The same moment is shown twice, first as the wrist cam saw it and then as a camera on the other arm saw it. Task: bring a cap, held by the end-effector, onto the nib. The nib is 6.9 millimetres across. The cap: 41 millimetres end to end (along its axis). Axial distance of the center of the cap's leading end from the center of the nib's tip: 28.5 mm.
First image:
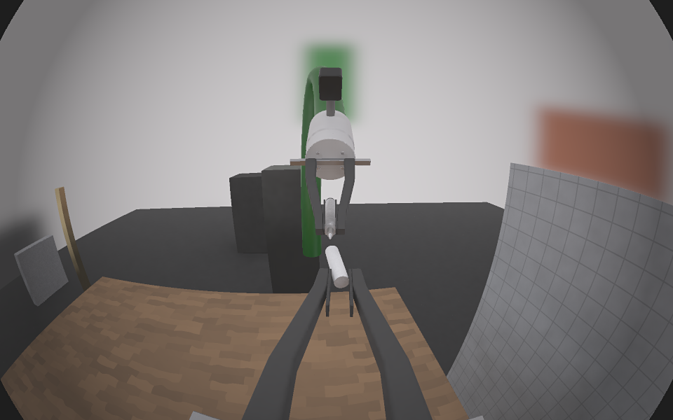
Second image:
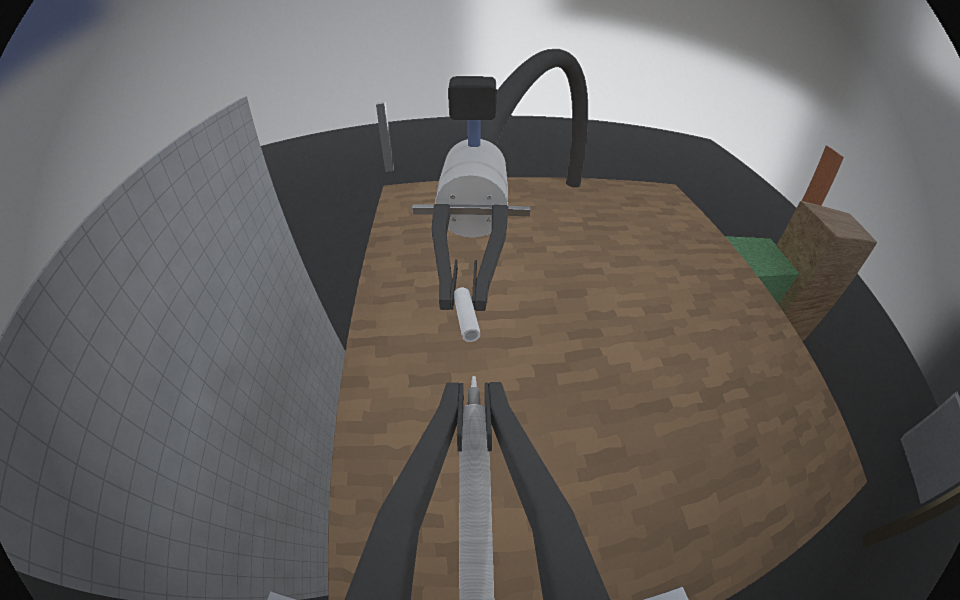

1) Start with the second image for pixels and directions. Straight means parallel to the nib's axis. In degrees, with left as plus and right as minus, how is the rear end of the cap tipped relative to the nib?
+9.7°

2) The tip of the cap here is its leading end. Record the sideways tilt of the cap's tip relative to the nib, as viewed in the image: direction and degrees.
Right, 9.7°

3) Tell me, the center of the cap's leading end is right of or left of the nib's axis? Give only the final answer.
left

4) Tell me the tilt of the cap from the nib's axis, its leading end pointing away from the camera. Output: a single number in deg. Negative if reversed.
-5.8
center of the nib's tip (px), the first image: (330, 238)
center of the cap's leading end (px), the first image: (331, 250)
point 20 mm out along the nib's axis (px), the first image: (330, 247)
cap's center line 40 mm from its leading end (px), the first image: (341, 281)
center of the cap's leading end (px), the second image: (471, 335)
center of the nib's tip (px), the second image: (473, 377)
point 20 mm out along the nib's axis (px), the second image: (473, 348)
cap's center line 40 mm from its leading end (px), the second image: (461, 295)
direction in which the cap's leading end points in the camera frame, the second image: [0.19, 0.62, -0.76]
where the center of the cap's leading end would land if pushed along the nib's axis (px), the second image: (471, 376)
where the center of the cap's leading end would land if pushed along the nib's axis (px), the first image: (331, 236)

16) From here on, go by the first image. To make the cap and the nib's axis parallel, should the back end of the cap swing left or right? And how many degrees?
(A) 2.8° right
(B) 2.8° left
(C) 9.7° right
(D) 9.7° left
D

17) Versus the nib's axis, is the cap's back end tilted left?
no

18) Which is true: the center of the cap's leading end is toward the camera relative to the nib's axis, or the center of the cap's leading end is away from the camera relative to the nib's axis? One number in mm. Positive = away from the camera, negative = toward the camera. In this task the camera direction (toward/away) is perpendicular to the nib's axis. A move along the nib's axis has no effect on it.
-1.2

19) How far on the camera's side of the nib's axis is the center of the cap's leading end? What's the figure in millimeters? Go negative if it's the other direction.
1.2
